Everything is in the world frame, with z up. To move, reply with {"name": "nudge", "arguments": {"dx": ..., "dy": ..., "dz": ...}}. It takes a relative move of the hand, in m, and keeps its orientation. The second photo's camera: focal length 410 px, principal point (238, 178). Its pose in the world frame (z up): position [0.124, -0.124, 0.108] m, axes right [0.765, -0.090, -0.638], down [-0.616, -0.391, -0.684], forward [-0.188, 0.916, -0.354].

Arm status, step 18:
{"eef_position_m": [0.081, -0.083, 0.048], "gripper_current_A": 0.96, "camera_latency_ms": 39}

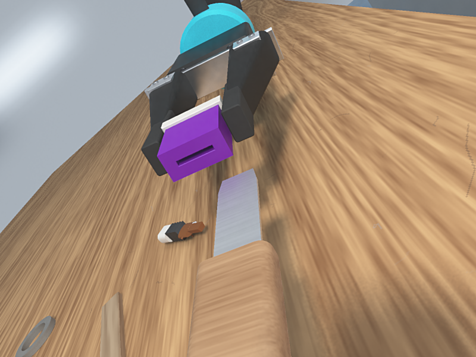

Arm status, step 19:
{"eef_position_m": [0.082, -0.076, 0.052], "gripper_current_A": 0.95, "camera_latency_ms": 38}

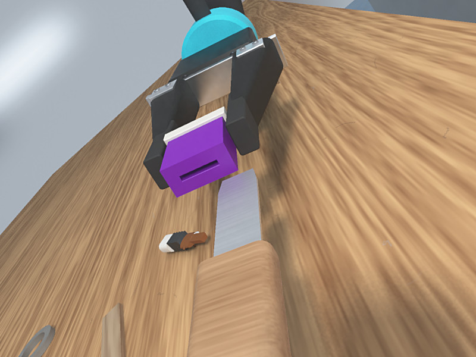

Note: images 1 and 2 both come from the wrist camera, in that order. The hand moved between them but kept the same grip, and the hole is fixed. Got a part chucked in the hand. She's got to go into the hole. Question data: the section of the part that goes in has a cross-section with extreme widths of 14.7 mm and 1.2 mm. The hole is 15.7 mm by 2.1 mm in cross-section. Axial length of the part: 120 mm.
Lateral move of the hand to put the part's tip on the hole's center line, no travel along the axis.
{"name": "nudge", "arguments": {"dx": -0.011, "dy": 0.001, "dz": 0.009}}
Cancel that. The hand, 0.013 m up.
{"name": "nudge", "arguments": {"dx": 0.000, "dy": 0.000, "dz": 0.013}}
